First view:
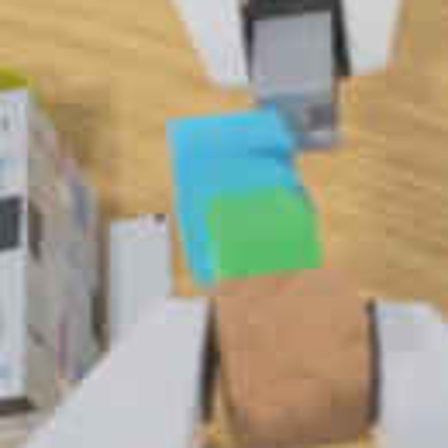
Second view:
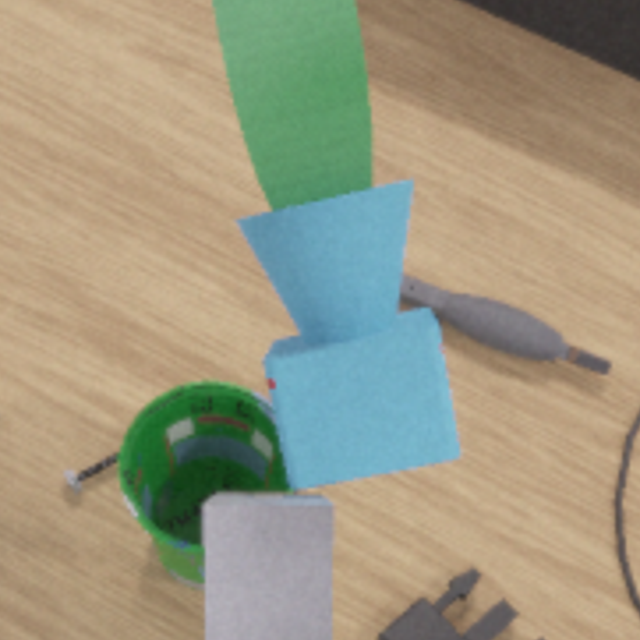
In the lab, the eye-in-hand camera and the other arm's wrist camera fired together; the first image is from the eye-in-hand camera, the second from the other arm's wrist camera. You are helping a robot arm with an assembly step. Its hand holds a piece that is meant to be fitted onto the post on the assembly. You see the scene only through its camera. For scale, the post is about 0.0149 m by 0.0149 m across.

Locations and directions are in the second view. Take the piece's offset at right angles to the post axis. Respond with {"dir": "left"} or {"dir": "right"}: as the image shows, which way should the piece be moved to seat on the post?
{"dir": "left"}
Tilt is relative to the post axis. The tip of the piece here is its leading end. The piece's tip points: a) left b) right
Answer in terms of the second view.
b
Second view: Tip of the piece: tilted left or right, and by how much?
Right by 12°
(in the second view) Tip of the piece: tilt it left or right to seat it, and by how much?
Left by 12°
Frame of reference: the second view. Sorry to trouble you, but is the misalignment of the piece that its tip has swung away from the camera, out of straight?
Yes
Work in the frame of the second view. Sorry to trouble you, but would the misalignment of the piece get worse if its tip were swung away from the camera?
Yes
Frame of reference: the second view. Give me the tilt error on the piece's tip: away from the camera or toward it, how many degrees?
Away from the camera, 13°
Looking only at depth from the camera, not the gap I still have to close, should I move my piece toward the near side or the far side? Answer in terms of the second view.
Toward the near side.
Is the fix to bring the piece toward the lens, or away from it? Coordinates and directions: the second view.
Toward the lens, 5 mm.
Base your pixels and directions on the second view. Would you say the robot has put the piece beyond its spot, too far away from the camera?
Yes
